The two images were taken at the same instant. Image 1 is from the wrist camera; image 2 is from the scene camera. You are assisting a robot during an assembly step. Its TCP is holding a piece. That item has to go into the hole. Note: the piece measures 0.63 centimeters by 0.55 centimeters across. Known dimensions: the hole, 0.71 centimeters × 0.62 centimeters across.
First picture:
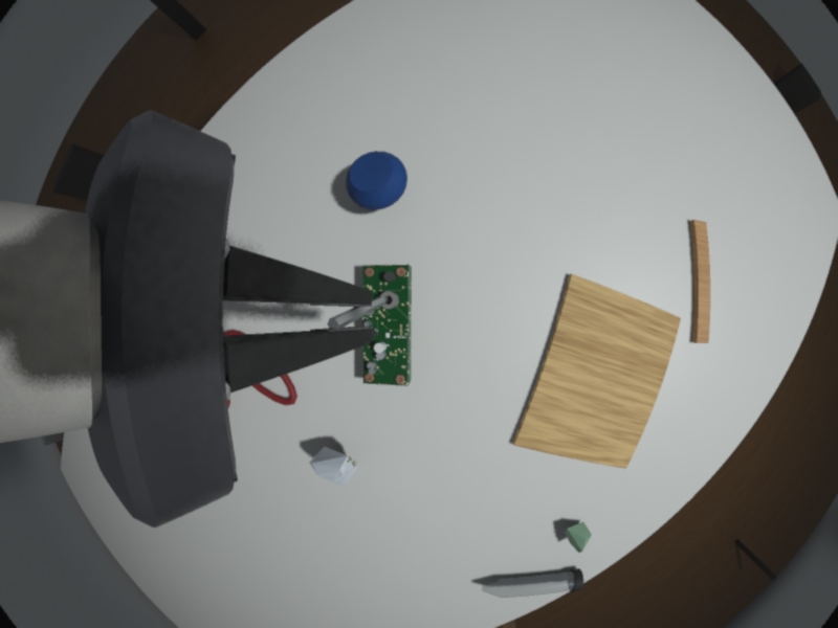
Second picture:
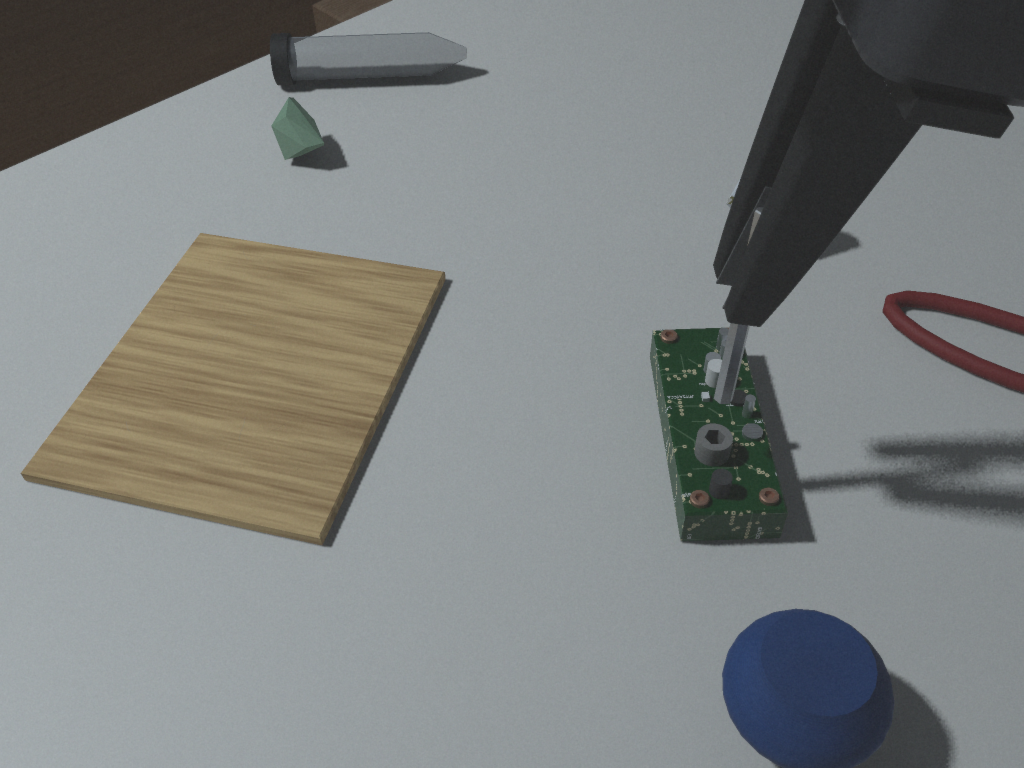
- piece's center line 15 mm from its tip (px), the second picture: [731, 363]
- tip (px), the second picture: [722, 399]
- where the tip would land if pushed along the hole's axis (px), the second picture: [715, 435]
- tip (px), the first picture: [381, 300]
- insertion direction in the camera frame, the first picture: [0.12, -0.04, 0.99]
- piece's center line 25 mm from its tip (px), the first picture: [367, 307]
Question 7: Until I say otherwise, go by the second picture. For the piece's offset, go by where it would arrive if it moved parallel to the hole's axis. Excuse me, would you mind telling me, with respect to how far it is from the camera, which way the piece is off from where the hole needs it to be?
Too far from the camera
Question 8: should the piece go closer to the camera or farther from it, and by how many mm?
closer to the camera, 0.7 mm
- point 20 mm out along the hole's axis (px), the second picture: [722, 397]
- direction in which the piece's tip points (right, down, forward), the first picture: [0.19, -0.19, 0.96]
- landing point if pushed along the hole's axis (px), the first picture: [387, 300]
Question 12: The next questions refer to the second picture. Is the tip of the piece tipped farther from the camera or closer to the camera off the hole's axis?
closer
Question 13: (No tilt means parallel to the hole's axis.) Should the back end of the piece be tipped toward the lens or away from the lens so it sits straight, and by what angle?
Toward the lens, 9.6°
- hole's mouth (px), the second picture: [715, 436]
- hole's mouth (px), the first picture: [387, 300]
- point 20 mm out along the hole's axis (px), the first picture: [381, 299]
